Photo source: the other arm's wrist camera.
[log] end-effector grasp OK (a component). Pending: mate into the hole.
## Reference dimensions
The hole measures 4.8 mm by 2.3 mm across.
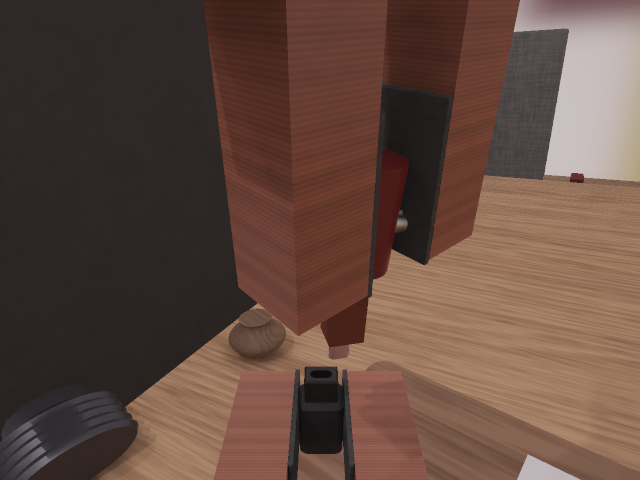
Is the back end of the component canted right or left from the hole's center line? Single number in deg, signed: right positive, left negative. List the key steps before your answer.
Leading end at x=338, y=355
10 mm back along its center line: x=344, y=316
If it were straight, that would be at x=339, y=316
The difference has a component of 5.0 px right
At about 5.26 px/mm, that's 5.0 / 5.26 = 1.0 mm
Its back end leans asin(1.0 / 10) = 6° that way, so its leading end points left
So: 6

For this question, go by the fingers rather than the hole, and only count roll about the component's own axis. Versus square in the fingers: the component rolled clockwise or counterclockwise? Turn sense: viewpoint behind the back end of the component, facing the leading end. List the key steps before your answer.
Across its leading end, its midline runs from x=327, y=356 to x=348, y=353
Square in the fingers, that would run from x=330, y=359 to x=346, y=350
So it's rolled about 25° clockwise
So: Clockwise

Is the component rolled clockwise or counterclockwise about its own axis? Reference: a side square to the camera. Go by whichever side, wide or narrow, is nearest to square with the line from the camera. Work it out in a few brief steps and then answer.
Across its leading end, its midline runs from x=327, y=356 to x=348, y=353
Square to the camera, that would run from x=327, y=353 to x=349, y=357
So it's rolled about 25° counterclockwise
So: Counterclockwise

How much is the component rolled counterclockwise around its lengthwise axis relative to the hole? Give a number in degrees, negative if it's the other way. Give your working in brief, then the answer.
Across its leading end, its midline runs from x=327, y=356 to x=348, y=353
Matched to the hole, that would run from x=327, y=354 to x=349, y=356
So it's rolled about 17° counterclockwise
So: 17

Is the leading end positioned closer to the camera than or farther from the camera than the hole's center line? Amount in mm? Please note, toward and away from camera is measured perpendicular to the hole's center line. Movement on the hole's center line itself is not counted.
Closer, 5.2 mm

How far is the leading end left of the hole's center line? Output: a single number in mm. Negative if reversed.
-3.6

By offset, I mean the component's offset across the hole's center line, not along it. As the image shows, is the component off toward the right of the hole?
Yes

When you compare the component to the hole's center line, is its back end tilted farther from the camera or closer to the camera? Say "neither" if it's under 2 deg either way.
neither

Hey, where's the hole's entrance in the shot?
x=321, y=373

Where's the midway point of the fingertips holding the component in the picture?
x=366, y=262

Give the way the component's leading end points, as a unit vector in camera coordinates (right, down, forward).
[-0.09, 0.86, 0.49]

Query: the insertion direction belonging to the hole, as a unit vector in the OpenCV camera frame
[0.00, 0.87, 0.50]

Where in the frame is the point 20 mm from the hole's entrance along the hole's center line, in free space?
x=321, y=302

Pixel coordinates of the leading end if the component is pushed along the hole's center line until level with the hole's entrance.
x=337, y=392
